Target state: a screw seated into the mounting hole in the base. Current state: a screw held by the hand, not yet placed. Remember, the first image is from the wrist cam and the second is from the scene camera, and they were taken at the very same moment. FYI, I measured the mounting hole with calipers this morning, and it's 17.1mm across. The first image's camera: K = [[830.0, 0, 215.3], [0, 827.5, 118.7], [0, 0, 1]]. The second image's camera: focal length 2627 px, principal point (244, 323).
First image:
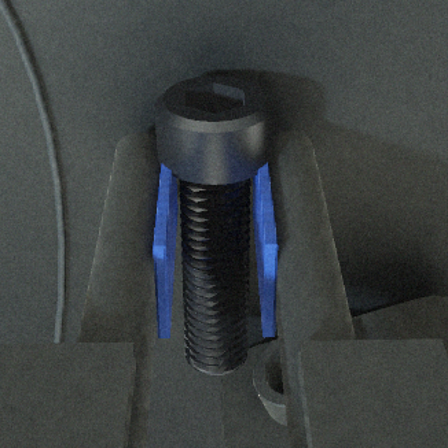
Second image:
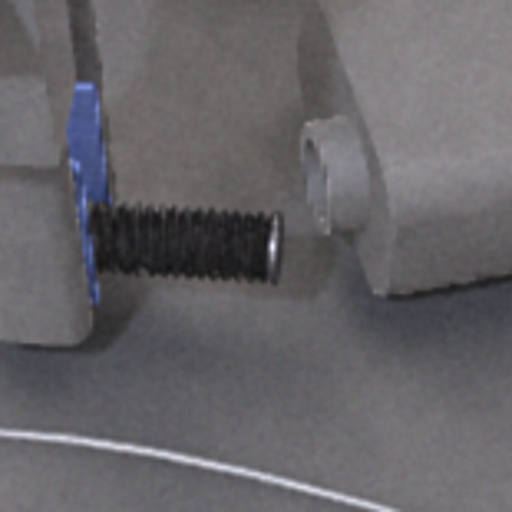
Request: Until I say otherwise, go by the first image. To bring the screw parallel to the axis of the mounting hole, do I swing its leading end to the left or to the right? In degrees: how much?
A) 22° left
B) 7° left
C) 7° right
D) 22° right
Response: D
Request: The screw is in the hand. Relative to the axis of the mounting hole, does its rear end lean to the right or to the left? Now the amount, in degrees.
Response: right, 22°
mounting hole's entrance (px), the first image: (296, 366)
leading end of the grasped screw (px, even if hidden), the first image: (216, 353)
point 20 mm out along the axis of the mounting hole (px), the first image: (269, 313)
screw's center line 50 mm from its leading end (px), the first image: (214, 184)
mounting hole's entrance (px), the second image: (315, 179)
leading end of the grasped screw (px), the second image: (279, 249)
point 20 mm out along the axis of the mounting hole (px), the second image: (222, 195)
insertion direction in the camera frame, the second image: [0.97, -0.18, 0.18]
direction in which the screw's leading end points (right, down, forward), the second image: [0.99, 0.07, -0.11]
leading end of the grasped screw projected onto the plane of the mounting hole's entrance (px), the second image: (336, 239)
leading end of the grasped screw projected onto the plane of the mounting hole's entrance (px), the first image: (234, 384)
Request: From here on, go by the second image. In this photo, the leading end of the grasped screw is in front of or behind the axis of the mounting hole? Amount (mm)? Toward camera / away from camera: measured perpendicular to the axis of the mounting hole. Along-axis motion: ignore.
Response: in front, 11 mm
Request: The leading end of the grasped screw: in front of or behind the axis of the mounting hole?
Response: in front
